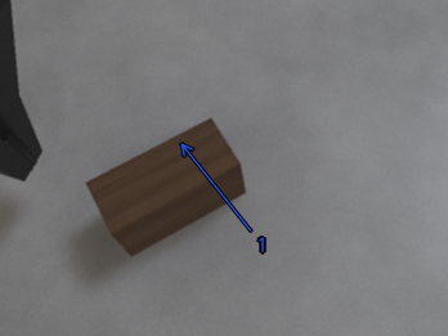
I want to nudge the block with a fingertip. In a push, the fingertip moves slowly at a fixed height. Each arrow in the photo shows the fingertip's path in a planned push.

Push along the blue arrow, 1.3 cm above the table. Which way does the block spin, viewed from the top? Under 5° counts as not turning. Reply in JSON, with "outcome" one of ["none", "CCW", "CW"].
{"outcome": "CCW"}
